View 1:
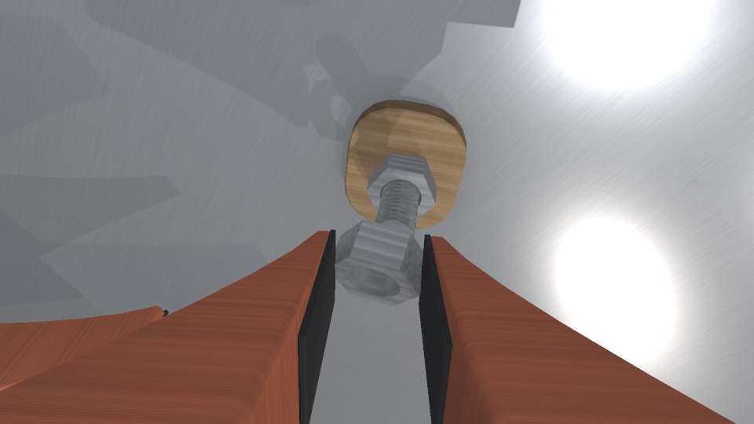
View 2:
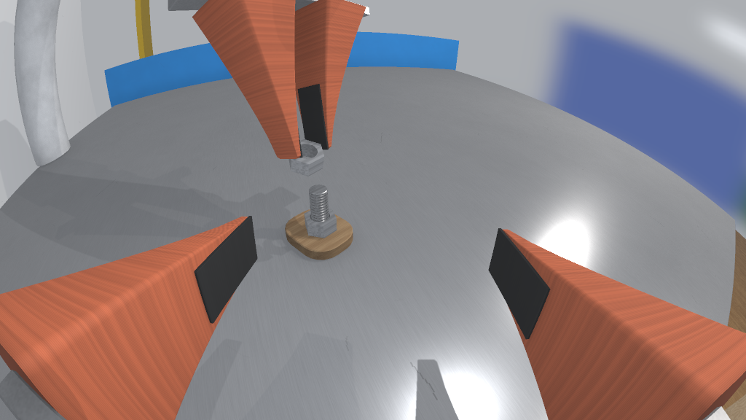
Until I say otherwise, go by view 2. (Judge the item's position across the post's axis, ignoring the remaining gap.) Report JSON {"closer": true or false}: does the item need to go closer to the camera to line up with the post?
{"closer": true}
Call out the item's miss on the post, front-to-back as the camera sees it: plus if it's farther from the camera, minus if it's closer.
+5.2 mm
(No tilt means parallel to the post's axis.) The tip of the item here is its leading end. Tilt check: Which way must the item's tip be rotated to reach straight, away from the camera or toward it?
The tip must be rotated 18° toward the camera.
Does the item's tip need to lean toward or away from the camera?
It needs to lean toward the camera.
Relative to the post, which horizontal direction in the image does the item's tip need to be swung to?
Right
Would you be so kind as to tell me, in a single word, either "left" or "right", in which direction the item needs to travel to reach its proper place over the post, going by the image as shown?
right
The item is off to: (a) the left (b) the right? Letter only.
a
